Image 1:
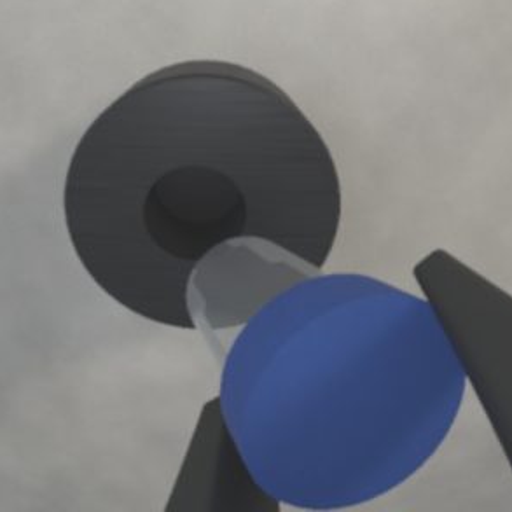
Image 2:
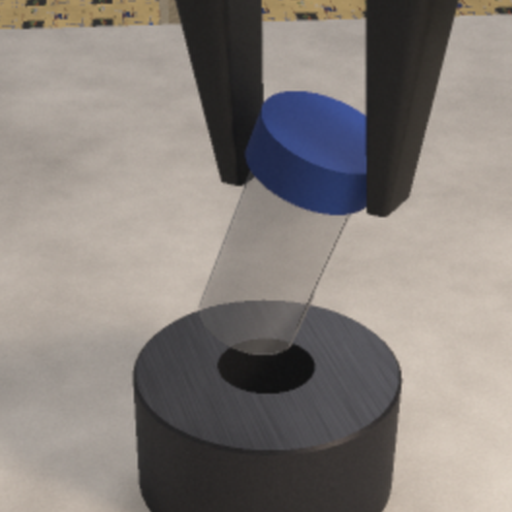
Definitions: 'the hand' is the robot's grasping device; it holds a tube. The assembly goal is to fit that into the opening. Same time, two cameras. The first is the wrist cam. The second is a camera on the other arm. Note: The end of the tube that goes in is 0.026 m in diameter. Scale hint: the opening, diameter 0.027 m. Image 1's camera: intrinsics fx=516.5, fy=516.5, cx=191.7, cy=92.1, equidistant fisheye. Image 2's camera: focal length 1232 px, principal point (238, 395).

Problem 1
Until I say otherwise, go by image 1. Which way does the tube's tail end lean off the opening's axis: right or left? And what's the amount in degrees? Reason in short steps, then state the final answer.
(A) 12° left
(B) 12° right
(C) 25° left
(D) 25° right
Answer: Tip at (242, 291)
50 mm back along its center line: (335, 384)
If it were straight, that would be at (254, 460)
The difference has a component of 74.8 px right
At about 7.13 px/mm, that's 74.8 / 7.13 = 10.5 mm
Its tail end leans asin(10.5 / 50) = 12° that way, so its tip points left
So: B
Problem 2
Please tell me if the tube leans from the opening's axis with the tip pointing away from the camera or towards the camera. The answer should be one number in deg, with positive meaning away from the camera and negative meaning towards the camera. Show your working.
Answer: Tip at (242, 291)
50 mm back along its center line: (335, 384)
If it were straight, that would be at (254, 460)
The difference has a component of 60.1 px towards the camera
At about 4.78 px/mm, that's 60.1 / 4.78 = 12.6 mm
Its tail end leans asin(12.6 / 50) = 15° that way, so its tip points away from the camera
So: +15
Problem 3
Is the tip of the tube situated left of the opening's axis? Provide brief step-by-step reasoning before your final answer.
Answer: Tip at (242, 291), opening at (194, 214)
Gap along the axis ≈ 23.0 mm
Pushed straight in, it lands at (239, 247)
Its miss has a component of 45.1 px right
Scale that way ≈ 3.82 px/mm
Offset = 45.1 / 3.82 = 11.8 mm
So: No
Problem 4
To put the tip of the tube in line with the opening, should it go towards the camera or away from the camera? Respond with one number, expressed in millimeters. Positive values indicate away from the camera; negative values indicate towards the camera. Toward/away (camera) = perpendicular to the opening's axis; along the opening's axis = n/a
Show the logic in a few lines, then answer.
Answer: Image 1: tip at (242, 291), opening at (194, 214)
Image 2: tip at (246, 322), opening at (266, 365)
Let g be the gap along the axis, d the offset away from image 1's camera, and s the offset to the right in image 1
s ≈ 11.8 mm
In image 1 it looks 16.3 mm out along the axis: 0.38 g + 0.92 d - 0.1 s = 16.3
In image 2 it looks 10.9 mm out along the axis: 0.82 g - 0.18 d - 0.54 s = 10.9
Solving: g = 23.1 mm, d = 9.4 mm
So: -9.4
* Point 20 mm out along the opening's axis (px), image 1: (190, 248)
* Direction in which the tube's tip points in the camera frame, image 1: [-0.16, 0.10, 0.98]
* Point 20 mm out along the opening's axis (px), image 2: (267, 303)
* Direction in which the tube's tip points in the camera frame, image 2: [-0.30, 0.69, 0.66]
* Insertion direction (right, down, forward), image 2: [0.00, 0.81, 0.59]
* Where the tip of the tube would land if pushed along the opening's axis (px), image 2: (245, 395)
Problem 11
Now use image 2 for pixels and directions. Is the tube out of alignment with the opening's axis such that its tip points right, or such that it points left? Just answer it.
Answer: Left
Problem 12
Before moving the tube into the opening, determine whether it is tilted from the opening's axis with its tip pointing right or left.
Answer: Left
